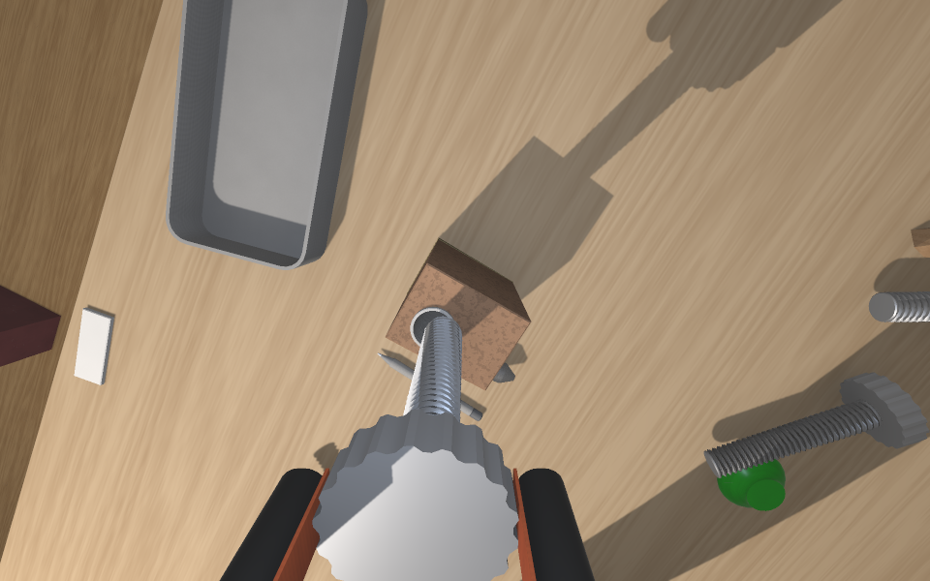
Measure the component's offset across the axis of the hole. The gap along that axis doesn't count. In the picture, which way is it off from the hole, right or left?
right

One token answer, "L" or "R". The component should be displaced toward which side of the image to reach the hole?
L
